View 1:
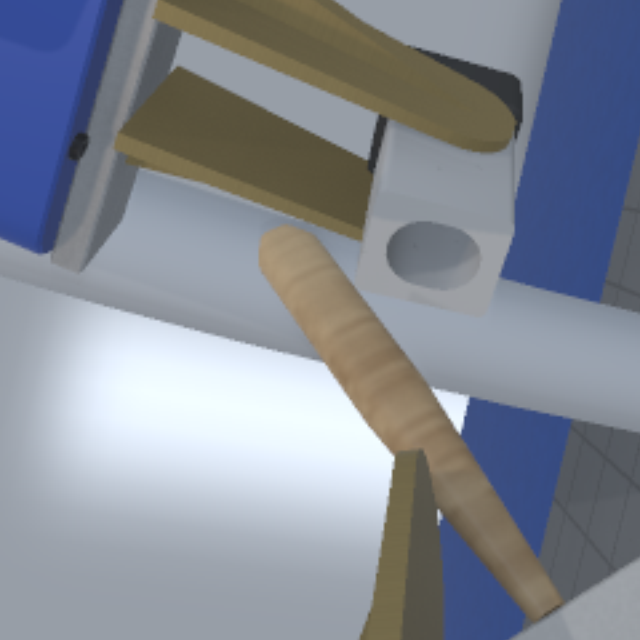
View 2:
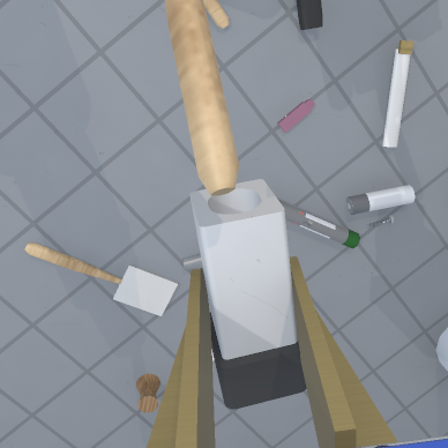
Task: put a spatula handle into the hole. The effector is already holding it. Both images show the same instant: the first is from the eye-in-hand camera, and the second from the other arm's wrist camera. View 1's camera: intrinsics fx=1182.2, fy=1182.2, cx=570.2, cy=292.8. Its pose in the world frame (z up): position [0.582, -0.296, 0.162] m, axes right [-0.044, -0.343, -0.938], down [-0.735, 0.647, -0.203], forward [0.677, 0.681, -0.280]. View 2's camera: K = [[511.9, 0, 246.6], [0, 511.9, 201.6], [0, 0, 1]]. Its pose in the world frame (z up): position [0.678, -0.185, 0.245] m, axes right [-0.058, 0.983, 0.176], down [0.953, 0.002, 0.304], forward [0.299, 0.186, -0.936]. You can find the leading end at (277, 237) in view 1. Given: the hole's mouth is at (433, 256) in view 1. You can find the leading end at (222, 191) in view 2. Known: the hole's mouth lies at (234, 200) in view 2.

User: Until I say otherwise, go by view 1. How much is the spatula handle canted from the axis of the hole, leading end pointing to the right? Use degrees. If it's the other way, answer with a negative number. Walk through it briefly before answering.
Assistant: Leading end at (277, 237)
50 mm back along its center line: (455, 483)
If it were straight, that would be at (204, 487)
The difference has a component of 246.8 px to the right
At about 8.88 px/mm, that's 246.8 / 8.88 = 27.8 mm
Its back end leans asin(27.8 / 50) = 34° that way, so its leading end points to the left
=> -34
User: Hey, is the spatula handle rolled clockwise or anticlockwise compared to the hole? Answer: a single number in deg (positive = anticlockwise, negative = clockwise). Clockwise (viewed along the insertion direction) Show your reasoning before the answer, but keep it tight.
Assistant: Across its leading end, its midline runs from (259, 245) to (295, 230)
Matched to the hole, that would run from (259, 240) to (295, 235)
So it's rolled about 23° anticlockwise
=> 23
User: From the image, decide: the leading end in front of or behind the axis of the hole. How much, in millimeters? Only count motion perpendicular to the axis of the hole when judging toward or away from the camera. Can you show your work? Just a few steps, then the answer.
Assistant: View 1: leading end at (277, 237), hole at (433, 256)
View 2: leading end at (222, 191), hole at (234, 200)
Let g be the gap along the axis, d the offset away from view 1's camera, and s the offset to the right in view 1
s ≈ -23.2 mm
In view 1 it looks -0.5 mm out along the axis: 0.56 g + 0.83 d + 0.09 s = -0.5
In view 2 it looks 1.9 mm out along the axis: 0.92 g + 0.07 d + 0.38 s = 1.9
Solving: g = 12.1 mm, d = -6.3 mm
=> In front, 6.3 mm
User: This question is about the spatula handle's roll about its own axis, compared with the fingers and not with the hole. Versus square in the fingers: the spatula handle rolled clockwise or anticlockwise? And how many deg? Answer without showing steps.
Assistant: Clockwise, 3°
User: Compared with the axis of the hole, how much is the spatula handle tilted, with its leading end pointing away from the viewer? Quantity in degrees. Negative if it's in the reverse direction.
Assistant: -3
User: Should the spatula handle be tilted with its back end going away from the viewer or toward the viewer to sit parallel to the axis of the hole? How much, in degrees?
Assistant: Toward, 3°
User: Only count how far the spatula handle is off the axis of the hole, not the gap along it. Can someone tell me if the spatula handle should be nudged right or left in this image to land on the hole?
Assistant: It should be nudged right.
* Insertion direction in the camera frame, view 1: [-0.04, -0.58, 0.81]
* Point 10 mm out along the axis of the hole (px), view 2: (228, 160)
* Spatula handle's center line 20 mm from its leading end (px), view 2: (202, 91)
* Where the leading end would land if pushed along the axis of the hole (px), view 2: (231, 250)
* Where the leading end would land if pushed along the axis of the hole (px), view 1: (290, 194)
